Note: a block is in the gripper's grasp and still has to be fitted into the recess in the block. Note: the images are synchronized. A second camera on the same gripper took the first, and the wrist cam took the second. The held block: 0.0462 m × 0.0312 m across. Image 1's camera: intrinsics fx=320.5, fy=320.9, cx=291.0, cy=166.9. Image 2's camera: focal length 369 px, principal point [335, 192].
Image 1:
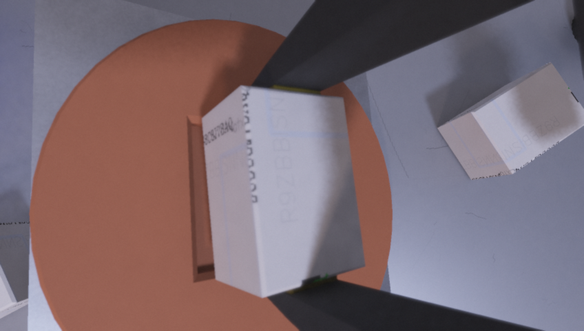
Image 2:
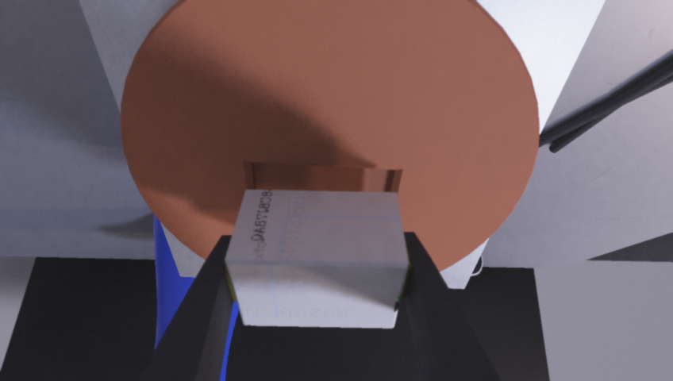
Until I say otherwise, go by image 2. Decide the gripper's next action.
Twist the block 2.3 deg clockwise, as seen from its back end. Then push it straight in.
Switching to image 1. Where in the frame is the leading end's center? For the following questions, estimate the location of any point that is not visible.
[255, 192]
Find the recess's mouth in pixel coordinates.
[244, 193]
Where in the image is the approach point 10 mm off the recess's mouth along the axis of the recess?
[257, 191]
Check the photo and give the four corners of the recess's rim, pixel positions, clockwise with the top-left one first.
[193, 121], [279, 128], [289, 258], [199, 274]
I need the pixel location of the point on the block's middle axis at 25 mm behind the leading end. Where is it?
[301, 184]
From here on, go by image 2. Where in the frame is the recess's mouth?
[321, 206]
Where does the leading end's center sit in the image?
[321, 224]
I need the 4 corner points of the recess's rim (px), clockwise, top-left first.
[249, 166], [395, 173], [382, 239], [258, 234]
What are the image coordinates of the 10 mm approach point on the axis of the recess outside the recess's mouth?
[320, 226]
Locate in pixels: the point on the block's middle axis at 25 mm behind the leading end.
[318, 287]
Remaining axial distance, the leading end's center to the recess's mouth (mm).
9 mm
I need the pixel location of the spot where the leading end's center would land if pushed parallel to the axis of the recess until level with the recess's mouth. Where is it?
[322, 206]
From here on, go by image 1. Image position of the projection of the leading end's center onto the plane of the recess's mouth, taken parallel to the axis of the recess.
[243, 194]
